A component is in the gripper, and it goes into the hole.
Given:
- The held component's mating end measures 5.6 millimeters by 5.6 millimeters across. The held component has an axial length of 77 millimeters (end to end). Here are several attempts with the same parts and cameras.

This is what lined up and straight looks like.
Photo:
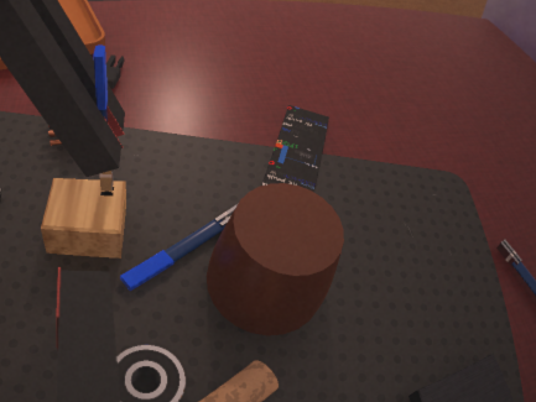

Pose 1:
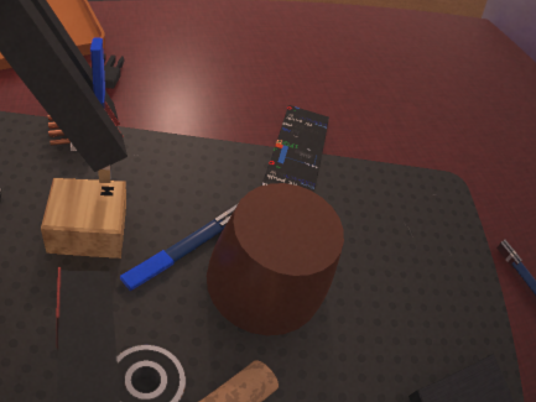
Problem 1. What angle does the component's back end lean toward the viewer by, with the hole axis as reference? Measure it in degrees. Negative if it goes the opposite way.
2.5
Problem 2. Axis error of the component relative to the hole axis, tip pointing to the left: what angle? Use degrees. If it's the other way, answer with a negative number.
-0.3
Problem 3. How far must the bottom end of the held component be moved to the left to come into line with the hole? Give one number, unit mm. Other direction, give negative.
-0.6
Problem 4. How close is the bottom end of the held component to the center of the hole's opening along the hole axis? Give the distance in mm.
7.2 mm

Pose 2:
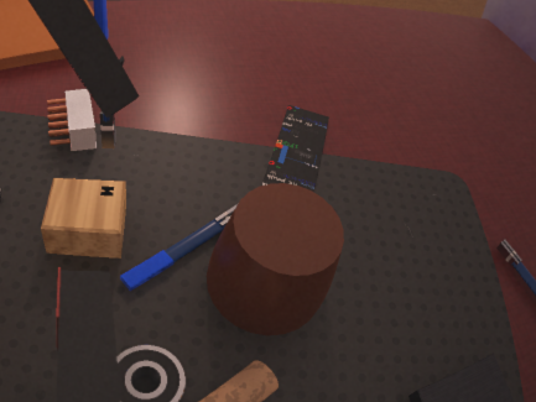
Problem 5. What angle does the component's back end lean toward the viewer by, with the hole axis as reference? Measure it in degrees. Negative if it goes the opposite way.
-7.7
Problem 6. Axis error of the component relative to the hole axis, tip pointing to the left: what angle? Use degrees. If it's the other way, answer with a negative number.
-0.7
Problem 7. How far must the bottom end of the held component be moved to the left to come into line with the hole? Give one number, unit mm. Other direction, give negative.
2.0
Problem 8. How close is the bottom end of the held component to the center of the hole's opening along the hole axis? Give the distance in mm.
28.6 mm

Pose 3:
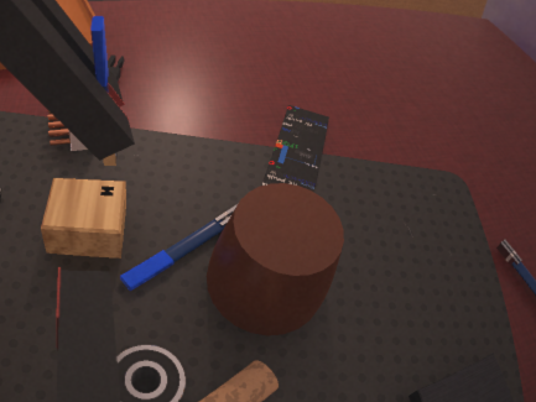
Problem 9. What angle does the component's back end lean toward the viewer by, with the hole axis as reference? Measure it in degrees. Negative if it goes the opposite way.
9.1
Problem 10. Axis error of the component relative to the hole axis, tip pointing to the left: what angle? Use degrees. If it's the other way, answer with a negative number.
-1.7
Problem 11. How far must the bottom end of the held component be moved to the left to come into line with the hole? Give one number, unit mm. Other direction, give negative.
2.2
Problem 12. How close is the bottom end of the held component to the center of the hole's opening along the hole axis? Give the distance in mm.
23.1 mm

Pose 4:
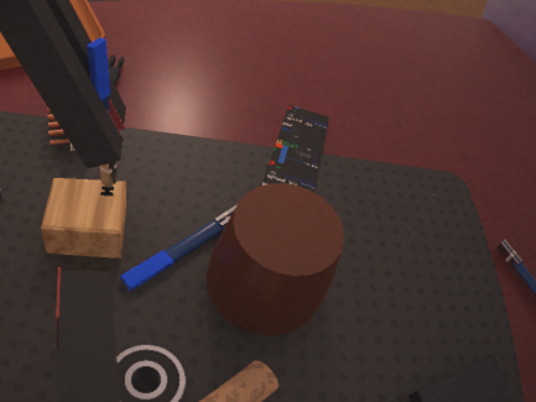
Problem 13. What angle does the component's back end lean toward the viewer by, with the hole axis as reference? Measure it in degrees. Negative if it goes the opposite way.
-3.0
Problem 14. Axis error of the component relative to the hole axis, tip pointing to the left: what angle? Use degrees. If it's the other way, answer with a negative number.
-1.7
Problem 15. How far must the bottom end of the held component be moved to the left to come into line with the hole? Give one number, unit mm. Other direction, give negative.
1.3
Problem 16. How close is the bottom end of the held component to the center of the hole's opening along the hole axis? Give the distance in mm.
3.5 mm
